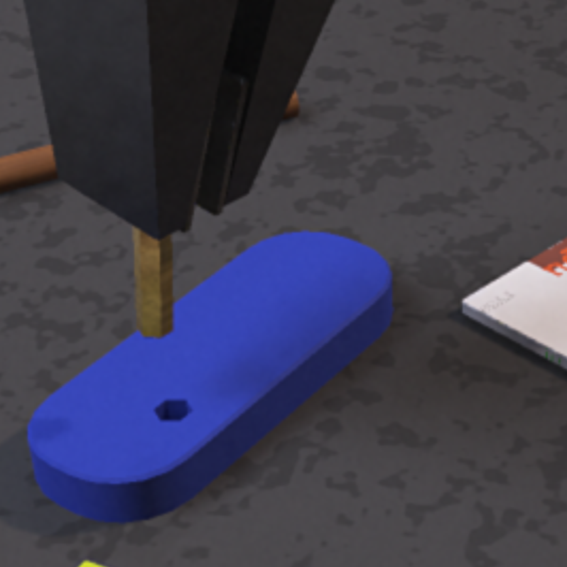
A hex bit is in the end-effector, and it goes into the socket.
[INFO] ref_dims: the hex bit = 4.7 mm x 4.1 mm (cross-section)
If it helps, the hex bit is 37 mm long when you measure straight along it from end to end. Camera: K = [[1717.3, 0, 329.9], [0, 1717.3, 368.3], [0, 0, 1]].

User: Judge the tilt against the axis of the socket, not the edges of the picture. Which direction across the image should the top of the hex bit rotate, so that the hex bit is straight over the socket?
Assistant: Left
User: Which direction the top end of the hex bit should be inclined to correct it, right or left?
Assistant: It should be inclined to the left.
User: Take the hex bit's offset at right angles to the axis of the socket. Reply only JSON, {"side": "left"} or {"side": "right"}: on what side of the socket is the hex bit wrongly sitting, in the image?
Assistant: {"side": "left"}
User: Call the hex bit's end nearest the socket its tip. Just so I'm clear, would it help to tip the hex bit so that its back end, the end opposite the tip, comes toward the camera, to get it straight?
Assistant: Yes
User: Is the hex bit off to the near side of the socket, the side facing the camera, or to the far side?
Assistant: far
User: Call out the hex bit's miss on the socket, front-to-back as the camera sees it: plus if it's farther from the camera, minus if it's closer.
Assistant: +1 mm
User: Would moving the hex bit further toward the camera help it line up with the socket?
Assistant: Yes
